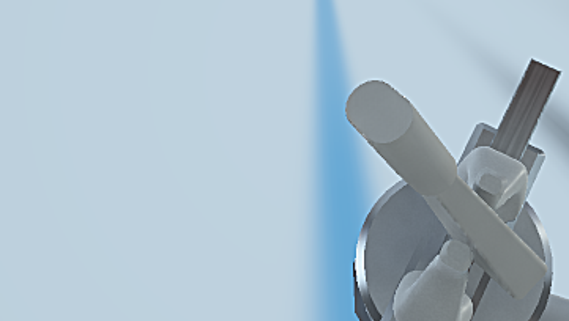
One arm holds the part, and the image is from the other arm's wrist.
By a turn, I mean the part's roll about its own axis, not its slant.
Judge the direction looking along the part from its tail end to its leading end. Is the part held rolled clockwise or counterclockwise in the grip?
Counterclockwise
